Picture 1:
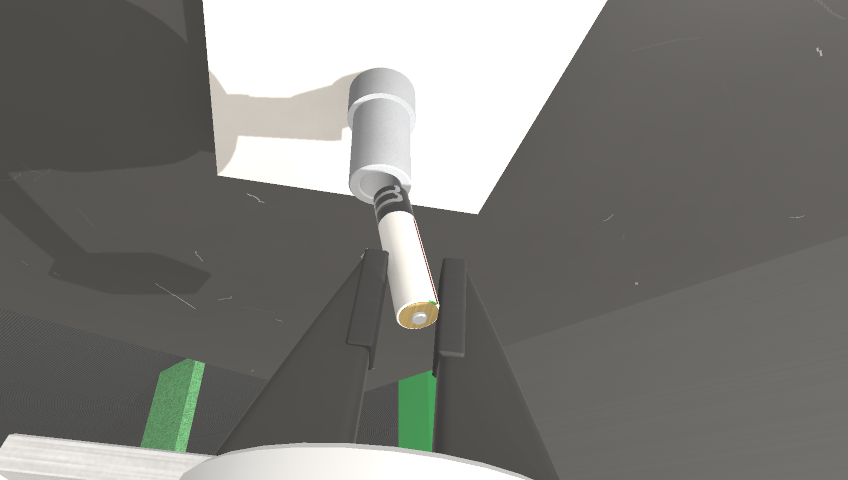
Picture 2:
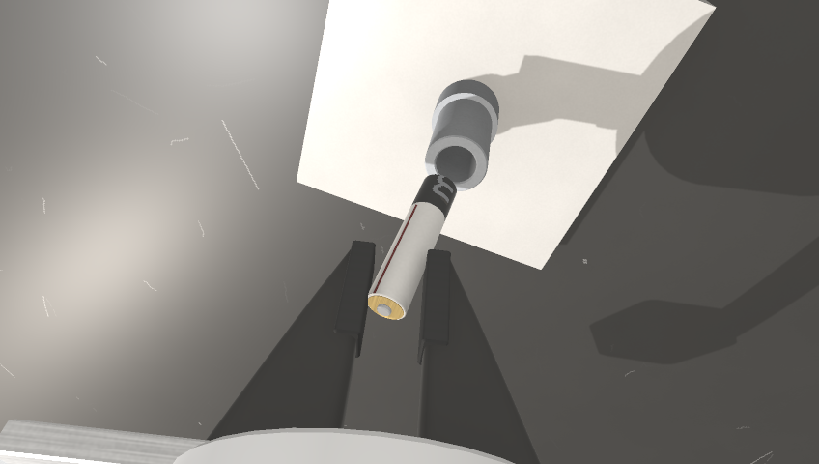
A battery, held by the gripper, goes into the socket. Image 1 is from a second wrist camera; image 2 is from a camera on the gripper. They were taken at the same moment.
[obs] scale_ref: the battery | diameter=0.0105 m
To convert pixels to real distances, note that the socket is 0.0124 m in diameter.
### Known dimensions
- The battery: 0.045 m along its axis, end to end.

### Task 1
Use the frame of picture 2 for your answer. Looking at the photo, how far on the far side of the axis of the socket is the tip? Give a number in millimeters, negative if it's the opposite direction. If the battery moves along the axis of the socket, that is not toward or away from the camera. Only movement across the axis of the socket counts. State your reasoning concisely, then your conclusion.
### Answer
Picture 2: tip at (440, 186), socket at (455, 165)
Picture 1: tip at (390, 198), socket at (380, 186)
Let g be the gap along the axis, d the offset away from picture 2's camera, and s the offset to the right in picture 2
s ≈ -3.1 mm
In picture 2 it looks 7.2 mm out along the axis: 0.49 g + 0.87 d + 0.02 s = 7.2
In picture 1 it looks 3.5 mm out along the axis: 0.76 g - 0.64 d - 0.02 s = 3.5
Solving: g = 7.8 mm, d = 3.9 mm
Final answer: 3.9
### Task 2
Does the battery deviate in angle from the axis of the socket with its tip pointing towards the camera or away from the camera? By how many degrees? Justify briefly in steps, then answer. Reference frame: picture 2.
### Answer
Tip at (440, 186)
30 mm back along its center line: (405, 263)
If it were straight, that would be at (424, 249)
The difference has a component of 21.2 px away from the camera
At about 3.0 px/mm, that's 21.2 / 3.0 = 7.1 mm
Its rear end leans asin(7.1 / 30) = 14° that way, so its tip points towards the camera
Final answer: Towards, 14°
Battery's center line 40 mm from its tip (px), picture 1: (415, 302)
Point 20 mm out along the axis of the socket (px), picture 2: (448, 200)
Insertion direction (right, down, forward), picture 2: [0.18, -0.59, 0.79]
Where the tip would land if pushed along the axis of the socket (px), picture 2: (443, 173)
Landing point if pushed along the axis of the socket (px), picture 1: (391, 178)
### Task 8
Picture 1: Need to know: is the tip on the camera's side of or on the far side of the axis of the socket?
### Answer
Camera's side
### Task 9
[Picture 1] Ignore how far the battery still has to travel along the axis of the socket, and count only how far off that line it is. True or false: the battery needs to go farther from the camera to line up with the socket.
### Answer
True
